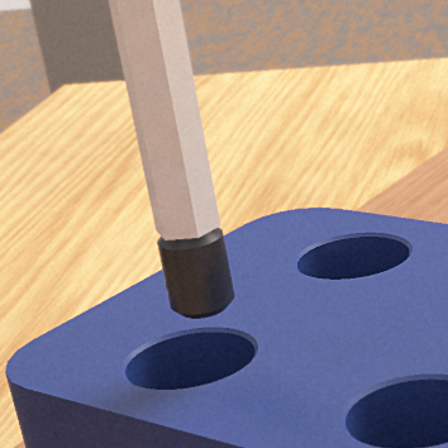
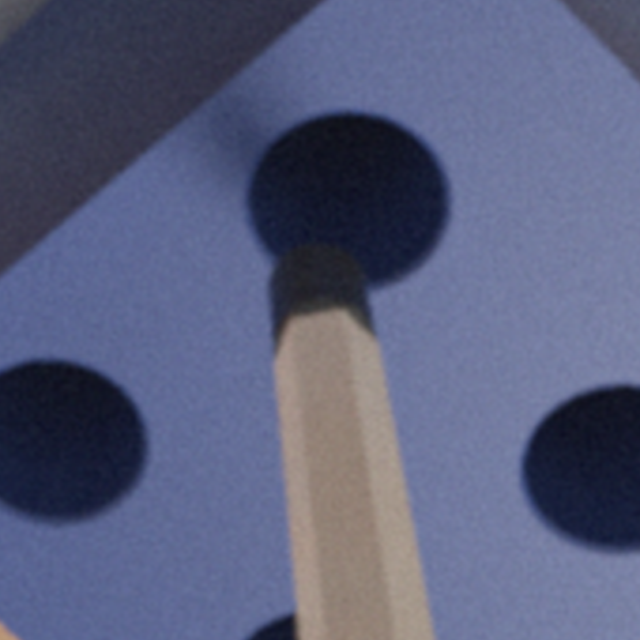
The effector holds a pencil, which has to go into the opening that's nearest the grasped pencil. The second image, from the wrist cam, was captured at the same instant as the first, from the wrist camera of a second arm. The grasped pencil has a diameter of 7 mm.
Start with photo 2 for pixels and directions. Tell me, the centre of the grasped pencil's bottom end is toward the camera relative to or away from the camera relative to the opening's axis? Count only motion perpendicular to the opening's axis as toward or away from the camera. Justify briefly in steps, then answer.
Photo 2: leading end at x=315, y=280, opening at x=347, y=203
Photo 1: leading end at x=204, y=308, opening at x=189, y=357
Let g be the gap along the axis, d the offset away from photo 2's camera, and s the offset to the right in photo 2
s ≈ -3.1 mm
In photo 2 it looks 4.9 mm out along the axis: 0.48 g + 0.88 d + 0.02 s = 4.9
In photo 1 it looks 4.8 mm out along the axis: 0.91 g + 0.06 d + 0.42 s = 4.8
Solving: g = 6.6 mm, d = 2.1 mm
Answer: away
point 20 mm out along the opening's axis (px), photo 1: x=155, y=188
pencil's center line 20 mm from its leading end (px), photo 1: x=169, y=131
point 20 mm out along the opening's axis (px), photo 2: x=375, y=354
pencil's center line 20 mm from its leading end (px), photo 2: x=339, y=450
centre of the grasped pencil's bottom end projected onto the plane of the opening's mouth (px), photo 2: x=309, y=233
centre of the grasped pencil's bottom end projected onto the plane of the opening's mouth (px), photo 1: x=214, y=363

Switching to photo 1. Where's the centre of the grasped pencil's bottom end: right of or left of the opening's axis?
right

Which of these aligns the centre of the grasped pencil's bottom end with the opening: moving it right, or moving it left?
left
